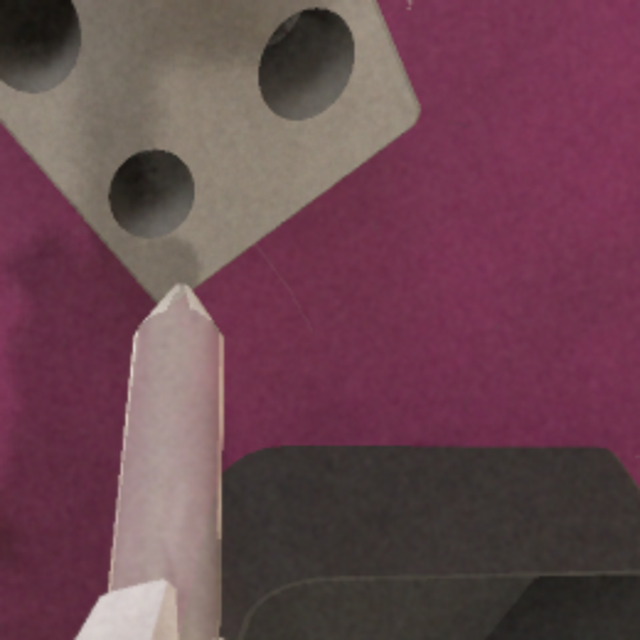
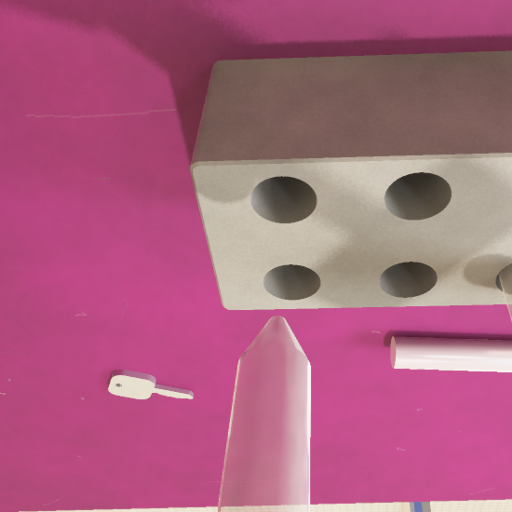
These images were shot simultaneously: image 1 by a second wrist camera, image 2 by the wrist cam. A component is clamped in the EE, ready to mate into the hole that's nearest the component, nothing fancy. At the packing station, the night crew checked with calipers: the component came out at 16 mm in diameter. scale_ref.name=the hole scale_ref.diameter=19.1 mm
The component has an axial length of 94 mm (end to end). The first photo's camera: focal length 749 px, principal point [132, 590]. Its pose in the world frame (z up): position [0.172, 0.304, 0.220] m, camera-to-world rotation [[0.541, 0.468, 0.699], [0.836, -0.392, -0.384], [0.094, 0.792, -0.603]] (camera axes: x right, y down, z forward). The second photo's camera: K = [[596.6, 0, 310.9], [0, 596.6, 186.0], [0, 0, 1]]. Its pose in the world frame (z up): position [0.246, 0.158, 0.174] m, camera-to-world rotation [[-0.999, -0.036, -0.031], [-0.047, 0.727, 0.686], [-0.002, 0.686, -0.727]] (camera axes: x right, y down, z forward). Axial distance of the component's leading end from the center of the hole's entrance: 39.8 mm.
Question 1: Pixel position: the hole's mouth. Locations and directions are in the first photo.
[151, 195]
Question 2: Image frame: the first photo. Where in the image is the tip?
[181, 293]
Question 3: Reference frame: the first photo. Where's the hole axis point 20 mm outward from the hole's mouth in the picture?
[162, 242]
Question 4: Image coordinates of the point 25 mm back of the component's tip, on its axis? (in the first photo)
[175, 390]
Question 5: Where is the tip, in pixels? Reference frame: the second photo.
[277, 321]
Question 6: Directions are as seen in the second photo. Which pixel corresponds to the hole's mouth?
[283, 200]
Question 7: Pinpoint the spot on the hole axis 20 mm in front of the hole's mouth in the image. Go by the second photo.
[281, 254]
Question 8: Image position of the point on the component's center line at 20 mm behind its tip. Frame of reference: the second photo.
[272, 389]
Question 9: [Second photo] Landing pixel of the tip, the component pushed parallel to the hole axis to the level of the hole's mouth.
[283, 203]
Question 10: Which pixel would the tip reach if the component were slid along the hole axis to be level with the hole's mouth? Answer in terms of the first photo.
[157, 192]
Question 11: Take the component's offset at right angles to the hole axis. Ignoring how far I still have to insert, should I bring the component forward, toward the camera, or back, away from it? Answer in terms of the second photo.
I should bring it forward.
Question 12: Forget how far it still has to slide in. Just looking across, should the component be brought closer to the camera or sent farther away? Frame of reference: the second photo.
closer
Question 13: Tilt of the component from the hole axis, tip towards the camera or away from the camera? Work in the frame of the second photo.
away
